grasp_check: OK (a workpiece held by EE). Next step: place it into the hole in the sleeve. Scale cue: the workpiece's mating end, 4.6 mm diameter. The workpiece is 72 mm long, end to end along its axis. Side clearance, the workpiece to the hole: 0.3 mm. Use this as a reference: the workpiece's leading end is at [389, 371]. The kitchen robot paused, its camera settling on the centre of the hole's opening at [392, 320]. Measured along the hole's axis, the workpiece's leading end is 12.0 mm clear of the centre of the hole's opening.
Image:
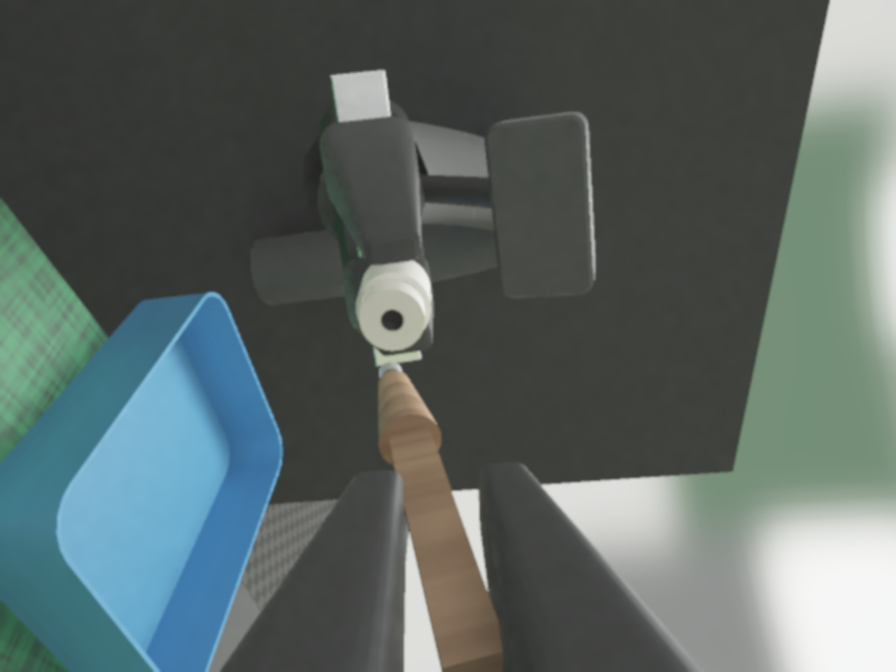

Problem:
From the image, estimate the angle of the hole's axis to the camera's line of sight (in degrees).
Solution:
21

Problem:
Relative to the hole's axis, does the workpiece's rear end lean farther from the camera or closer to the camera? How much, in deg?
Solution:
0 degrees

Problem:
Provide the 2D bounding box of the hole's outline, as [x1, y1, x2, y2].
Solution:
[380, 309, 404, 331]

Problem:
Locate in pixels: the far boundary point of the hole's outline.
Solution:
[391, 331]

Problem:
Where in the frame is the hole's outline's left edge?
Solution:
[380, 319]

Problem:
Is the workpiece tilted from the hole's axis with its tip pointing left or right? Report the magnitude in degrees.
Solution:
10 degrees left

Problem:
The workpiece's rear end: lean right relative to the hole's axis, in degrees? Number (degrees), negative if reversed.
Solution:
10

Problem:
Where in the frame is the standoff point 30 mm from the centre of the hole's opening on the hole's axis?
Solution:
[385, 379]

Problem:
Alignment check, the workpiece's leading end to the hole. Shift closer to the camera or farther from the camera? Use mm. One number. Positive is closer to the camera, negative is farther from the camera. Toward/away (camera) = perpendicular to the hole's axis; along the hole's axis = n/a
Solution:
7

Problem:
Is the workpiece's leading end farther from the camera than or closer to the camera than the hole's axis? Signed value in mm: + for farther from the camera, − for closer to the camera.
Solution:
7

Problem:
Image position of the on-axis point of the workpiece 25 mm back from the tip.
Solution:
[408, 434]

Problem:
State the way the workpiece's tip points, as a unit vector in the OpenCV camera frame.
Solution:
[-0.21, -0.38, 0.90]

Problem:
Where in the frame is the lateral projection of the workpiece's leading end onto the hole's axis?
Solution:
[390, 340]
